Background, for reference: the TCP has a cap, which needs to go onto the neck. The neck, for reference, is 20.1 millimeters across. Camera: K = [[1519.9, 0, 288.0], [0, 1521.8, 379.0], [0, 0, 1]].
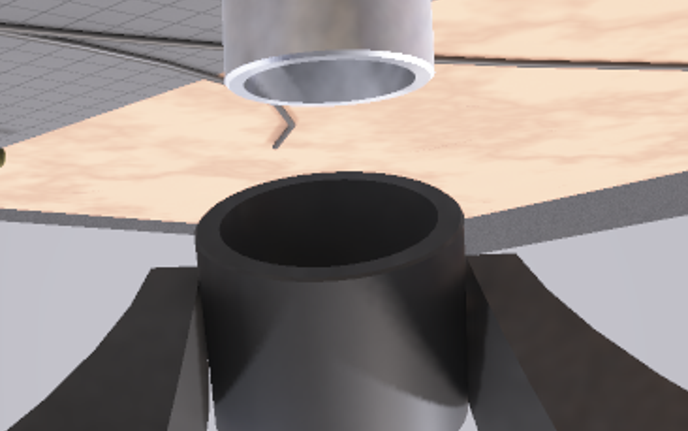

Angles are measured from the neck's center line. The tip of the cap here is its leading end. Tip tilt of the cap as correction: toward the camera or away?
As correction, the tip should be tilted 32° away from the camera.
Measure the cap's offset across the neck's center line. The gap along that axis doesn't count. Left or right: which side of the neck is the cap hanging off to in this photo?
left
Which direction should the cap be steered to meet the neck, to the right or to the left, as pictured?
It should be steered to the right.
